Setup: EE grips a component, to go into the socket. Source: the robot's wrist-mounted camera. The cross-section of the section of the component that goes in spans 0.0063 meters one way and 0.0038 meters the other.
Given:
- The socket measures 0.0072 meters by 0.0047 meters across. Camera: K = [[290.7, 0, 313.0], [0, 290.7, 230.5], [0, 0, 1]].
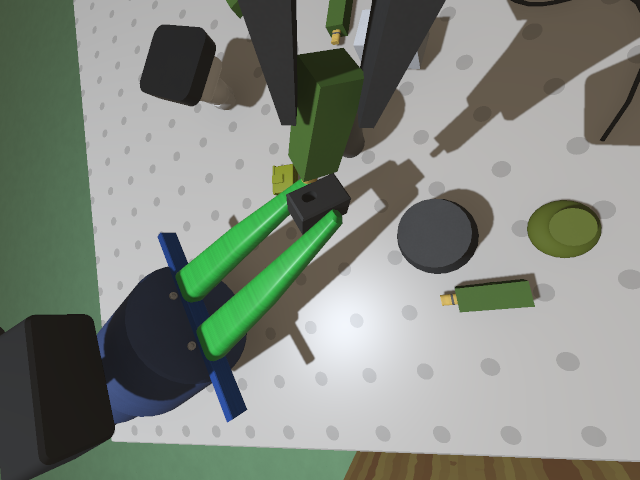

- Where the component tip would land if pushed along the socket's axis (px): [308, 207]
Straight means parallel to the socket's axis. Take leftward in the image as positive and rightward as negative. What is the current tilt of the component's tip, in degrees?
7°
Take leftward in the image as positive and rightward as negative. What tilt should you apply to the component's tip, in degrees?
-7°
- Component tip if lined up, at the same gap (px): [310, 166]
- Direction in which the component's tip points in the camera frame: [-0.14, 0.47, 0.87]
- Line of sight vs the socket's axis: 31 degrees
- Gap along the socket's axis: 22.3 mm
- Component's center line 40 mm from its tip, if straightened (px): [311, 86]
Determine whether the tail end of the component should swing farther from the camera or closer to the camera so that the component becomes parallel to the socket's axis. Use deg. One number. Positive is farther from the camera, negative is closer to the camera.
-5
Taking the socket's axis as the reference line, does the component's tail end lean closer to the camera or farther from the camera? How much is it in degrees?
Farther, 5 degrees
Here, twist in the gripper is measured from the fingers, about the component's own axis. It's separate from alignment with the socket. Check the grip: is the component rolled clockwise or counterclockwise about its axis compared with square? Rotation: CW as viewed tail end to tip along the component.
Counterclockwise
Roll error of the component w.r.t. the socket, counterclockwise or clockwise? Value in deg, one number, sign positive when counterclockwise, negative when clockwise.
-3
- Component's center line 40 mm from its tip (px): [330, 79]
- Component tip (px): [309, 179]
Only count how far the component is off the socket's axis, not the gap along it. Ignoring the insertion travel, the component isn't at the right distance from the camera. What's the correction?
Move it farther from the camera.
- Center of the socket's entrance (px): [309, 196]
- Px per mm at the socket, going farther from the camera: 1.9
